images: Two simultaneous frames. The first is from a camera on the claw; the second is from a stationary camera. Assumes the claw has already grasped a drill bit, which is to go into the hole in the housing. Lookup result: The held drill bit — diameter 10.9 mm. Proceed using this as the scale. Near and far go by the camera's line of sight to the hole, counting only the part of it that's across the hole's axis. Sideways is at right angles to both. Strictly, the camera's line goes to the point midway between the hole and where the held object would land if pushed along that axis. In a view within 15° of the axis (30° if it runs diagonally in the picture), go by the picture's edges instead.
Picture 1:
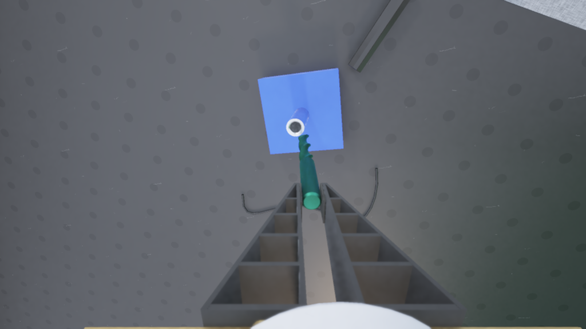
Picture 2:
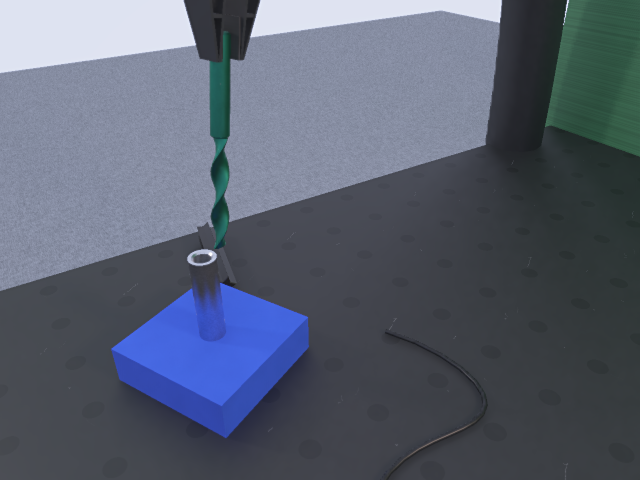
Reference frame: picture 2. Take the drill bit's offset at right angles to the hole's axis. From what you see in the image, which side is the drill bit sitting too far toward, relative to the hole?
The right
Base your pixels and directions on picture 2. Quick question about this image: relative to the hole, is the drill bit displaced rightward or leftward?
It's displaced rightward.
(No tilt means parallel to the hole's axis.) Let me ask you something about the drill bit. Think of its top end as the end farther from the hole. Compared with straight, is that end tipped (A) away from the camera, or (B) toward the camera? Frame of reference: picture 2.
A
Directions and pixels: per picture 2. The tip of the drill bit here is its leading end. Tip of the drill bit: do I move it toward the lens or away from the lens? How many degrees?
Away from the lens, 5°
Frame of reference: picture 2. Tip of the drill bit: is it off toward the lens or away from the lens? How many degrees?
Toward the lens, 5°
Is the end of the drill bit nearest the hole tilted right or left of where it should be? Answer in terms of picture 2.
left
